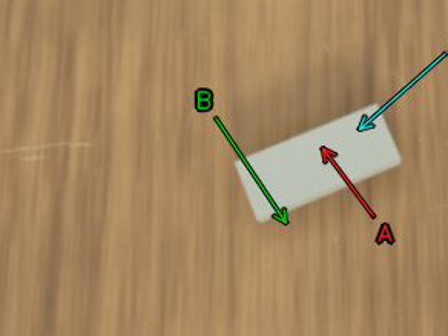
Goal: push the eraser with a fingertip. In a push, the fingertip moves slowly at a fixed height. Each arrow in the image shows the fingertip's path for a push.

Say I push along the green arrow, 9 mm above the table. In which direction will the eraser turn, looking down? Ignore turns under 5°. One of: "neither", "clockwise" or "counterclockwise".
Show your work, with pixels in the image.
The push goes from (215, 118) to (285, 222).
In the image, it goes mostly down.
The center of mass is at (318, 163).
The push's line passes left of the center of mass.
Pushing down, left of the center of mass, turns it counterclockwise.
Answer: counterclockwise
